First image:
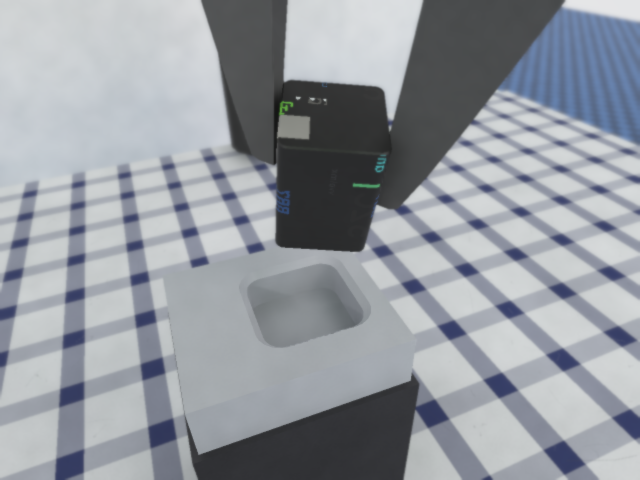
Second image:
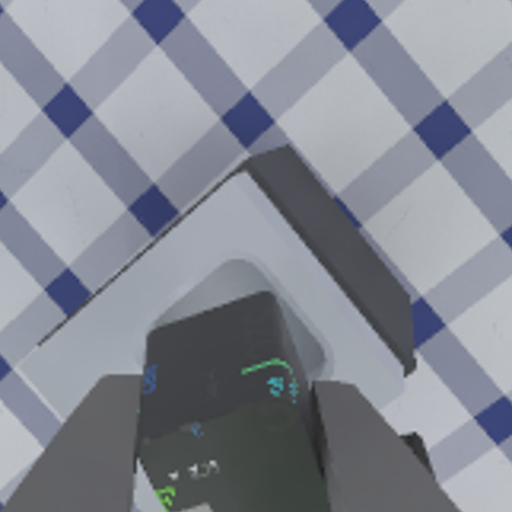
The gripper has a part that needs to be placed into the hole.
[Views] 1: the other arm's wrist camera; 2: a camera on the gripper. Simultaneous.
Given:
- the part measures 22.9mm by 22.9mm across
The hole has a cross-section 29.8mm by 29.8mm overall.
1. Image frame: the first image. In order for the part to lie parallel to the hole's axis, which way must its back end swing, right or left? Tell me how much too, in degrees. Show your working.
Leading end at (320, 216)
30 mm back along its center line: (332, 125)
If it were straight, that would be at (317, 105)
The difference has a component of 13.5 px right
At about 4.51 px/mm, that's 13.5 / 4.51 = 3.0 mm
Its back end leans asin(3.0 / 30) = 6° that way, so its leading end points left
Final answer: left, 6°
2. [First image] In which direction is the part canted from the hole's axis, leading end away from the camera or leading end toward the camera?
away
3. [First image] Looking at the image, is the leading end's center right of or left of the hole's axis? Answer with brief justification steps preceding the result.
Leading end at (320, 216), hole at (302, 296)
Gap along the axis ≈ 26.0 mm
Pushed straight in, it lands at (322, 288)
Its miss has a component of 20.1 px right
Scale that way ≈ 3.35 px/mm
Offset = 20.1 / 3.35 = 6.0 mm
Final answer: right
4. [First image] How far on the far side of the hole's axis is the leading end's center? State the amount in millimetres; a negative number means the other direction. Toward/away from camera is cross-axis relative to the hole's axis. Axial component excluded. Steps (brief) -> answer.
The first image: leading end at (320, 216), hole at (302, 296)
The second image: leading end at (230, 366), hole at (231, 354)
Let g be the gap along the axis, d the offset away from the first image's camera, and s the offset to the right in the first image
s ≈ 6.0 mm
In the first image it looks 20.9 mm out along the axis: 0.73 g + 0.68 d - 0.02 s = 20.9
In the second image it looks 1.8 mm out along the axis: 0.31 g - 0.55 d - 0.77 s = 1.8
Solving: g = 26.0 mm, d = 3.0 mm
Final answer: 3.0
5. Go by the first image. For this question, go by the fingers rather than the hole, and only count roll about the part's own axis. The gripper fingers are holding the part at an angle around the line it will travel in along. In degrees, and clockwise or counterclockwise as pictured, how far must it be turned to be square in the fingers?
23 degrees, clockwise
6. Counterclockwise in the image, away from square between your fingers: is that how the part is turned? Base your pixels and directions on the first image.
Yes
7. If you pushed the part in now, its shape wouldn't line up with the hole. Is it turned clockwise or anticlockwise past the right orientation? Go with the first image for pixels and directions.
It's turned clockwise past it.
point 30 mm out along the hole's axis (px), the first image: (297, 210)
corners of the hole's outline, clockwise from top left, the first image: (241, 278), (330, 255), (370, 316), (267, 347)
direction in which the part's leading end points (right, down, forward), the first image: [-0.07, 0.60, 0.80]
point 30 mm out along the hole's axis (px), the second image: (200, 399)
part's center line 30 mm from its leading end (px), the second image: (237, 470)
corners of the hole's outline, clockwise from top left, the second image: (129, 341), (239, 248), (336, 367), (222, 452)
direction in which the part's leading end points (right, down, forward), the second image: [-0.01, -0.51, 0.86]
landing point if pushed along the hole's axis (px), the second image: (253, 330)
